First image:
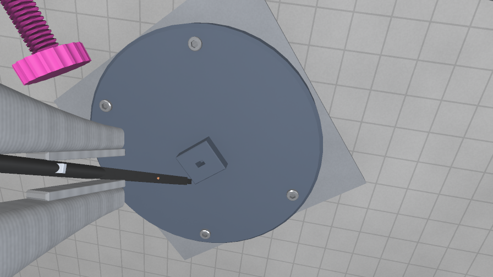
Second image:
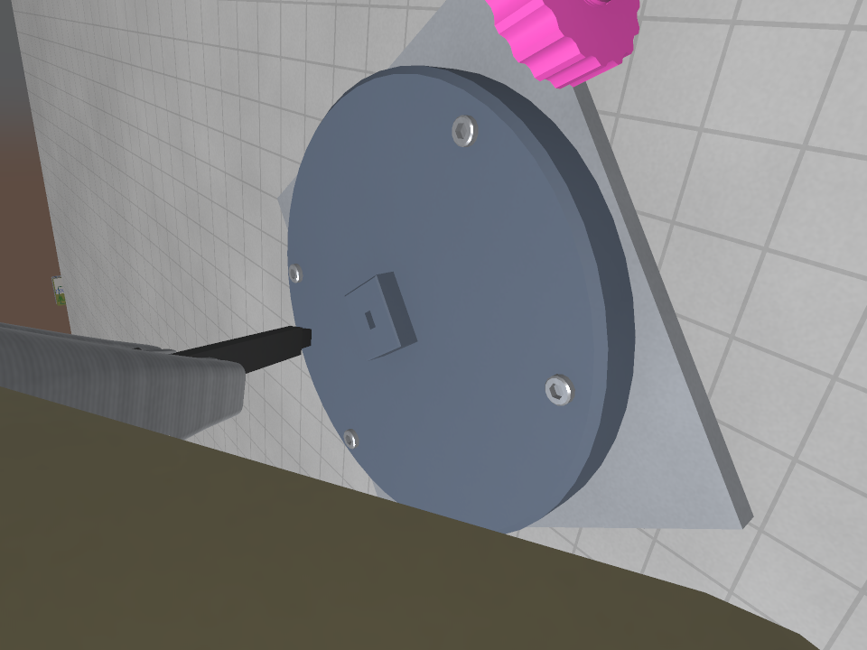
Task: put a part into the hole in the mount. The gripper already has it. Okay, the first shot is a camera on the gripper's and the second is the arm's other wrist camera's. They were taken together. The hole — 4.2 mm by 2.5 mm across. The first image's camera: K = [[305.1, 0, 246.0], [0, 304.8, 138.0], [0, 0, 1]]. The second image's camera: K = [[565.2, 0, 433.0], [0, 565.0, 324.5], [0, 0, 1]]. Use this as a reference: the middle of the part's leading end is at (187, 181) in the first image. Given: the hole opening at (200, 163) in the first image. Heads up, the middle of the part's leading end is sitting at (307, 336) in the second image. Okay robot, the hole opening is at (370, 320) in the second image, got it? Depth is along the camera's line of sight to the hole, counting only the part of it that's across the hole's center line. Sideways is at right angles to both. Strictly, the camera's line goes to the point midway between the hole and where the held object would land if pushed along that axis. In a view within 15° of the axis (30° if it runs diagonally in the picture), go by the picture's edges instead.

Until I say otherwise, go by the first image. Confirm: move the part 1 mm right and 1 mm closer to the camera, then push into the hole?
No. That move goes the wrong way. Swing the part's rear end 27° right and 22° farther from the camera, pivoting on its tip. Turn it 28° counterclockwise, as seen from its rear end. Shift the part 1 mm right and 1 mm farther from the camera. Then push it straight in.
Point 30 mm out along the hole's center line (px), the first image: (177, 202)
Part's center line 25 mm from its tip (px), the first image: (147, 177)
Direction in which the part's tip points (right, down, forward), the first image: [0.32, 0.18, 0.93]
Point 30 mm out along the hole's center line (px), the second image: (249, 350)
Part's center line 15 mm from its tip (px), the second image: (270, 347)
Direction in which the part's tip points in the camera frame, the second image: [0.26, -0.12, 0.96]
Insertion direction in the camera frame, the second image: [0.74, -0.21, 0.64]
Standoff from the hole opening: 17 mm
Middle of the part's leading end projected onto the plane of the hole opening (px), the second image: (372, 320)
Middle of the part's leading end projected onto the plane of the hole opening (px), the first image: (199, 161)
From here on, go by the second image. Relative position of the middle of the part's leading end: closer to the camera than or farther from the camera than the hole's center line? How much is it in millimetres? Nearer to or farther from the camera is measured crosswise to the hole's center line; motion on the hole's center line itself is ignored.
1 mm closer
